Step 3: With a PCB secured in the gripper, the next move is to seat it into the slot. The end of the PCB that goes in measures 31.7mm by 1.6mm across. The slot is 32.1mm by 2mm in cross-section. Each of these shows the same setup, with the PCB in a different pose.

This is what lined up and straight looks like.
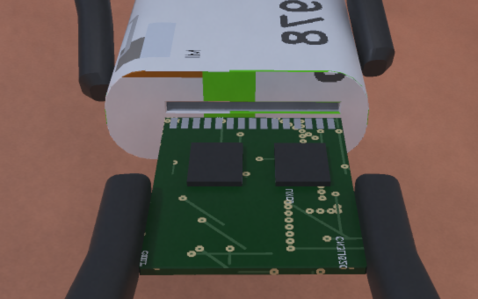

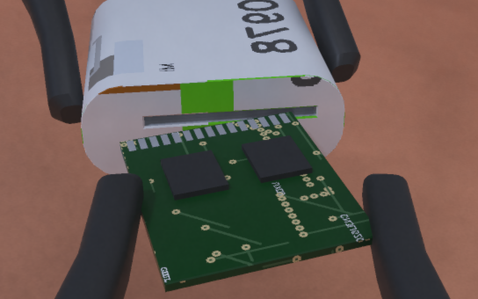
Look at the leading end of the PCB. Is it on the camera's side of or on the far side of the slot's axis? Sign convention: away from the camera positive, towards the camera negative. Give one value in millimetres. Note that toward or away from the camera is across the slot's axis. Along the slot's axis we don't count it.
-0.8

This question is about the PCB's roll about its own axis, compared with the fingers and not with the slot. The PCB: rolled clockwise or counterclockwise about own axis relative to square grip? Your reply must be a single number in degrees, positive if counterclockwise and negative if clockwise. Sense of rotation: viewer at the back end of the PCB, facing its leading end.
+2

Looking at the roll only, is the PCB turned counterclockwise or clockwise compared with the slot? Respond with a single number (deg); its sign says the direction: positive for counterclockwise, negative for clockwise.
+2
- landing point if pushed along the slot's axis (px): [205, 118]
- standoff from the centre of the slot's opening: 4.4 mm

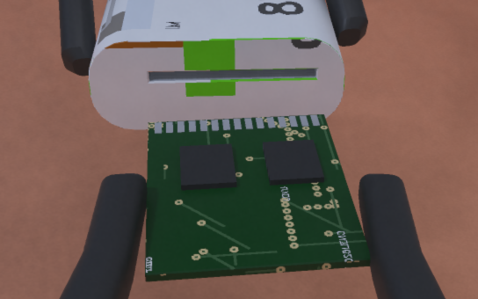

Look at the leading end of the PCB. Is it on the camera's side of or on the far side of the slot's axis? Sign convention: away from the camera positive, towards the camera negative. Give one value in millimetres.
+2.7

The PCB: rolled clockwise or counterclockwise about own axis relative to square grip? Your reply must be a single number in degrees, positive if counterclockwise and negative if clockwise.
0

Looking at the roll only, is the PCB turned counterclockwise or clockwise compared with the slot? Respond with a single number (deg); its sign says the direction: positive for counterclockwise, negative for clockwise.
0
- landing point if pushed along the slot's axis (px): [235, 87]
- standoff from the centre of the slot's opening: 12.4 mm

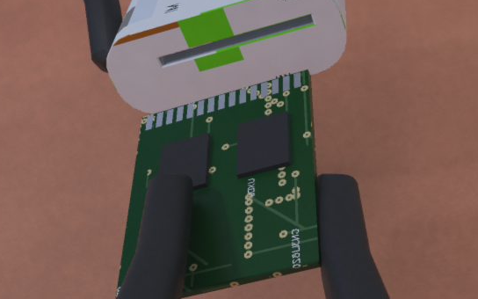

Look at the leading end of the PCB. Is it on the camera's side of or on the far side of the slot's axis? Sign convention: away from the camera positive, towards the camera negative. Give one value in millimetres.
-0.1

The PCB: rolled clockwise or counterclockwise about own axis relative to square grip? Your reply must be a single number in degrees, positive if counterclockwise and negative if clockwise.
+22

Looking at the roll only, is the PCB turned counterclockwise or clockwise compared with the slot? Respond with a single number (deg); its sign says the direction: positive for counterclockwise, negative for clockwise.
+2
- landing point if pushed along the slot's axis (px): [234, 41]
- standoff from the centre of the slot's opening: 20.3 mm

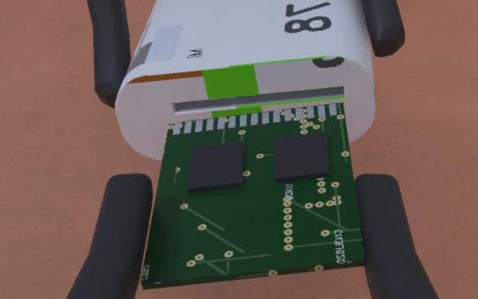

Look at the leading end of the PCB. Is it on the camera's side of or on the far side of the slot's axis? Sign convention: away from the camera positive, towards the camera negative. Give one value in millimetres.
-0.1

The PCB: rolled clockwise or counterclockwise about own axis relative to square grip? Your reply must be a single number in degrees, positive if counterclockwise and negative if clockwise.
+9

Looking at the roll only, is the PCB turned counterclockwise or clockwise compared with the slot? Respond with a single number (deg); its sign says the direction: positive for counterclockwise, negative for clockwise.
0
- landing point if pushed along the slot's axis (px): [258, 100]
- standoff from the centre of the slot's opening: 5.6 mm

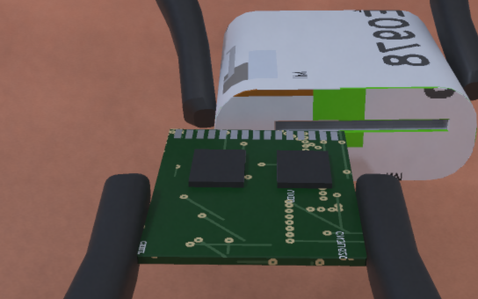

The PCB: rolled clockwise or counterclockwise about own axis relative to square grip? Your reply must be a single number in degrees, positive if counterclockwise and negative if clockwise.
0

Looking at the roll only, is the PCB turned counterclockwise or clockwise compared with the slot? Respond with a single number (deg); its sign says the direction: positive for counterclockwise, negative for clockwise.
-1
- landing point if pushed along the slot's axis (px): [257, 127]
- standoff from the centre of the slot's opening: 2.4 mm

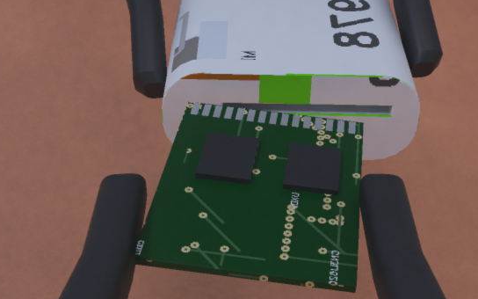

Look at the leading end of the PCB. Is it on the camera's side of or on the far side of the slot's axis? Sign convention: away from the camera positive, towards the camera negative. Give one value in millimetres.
-3.8

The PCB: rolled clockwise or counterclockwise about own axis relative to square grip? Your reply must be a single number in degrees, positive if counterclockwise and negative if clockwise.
-3

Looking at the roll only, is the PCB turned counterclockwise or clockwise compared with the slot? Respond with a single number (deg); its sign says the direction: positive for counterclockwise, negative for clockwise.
-2
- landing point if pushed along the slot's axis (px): [274, 95]
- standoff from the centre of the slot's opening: 6.7 mm

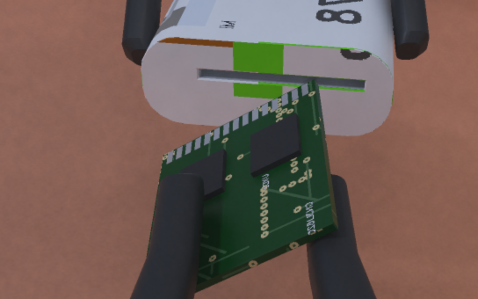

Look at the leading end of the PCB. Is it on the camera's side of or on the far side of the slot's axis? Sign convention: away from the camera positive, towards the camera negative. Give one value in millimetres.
+3.1

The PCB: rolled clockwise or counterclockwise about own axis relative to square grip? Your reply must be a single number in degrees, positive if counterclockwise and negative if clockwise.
+31

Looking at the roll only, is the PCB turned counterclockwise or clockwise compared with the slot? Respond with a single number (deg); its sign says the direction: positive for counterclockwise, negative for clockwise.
+31
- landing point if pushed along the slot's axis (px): [249, 86]
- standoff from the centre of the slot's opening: 12.7 mm
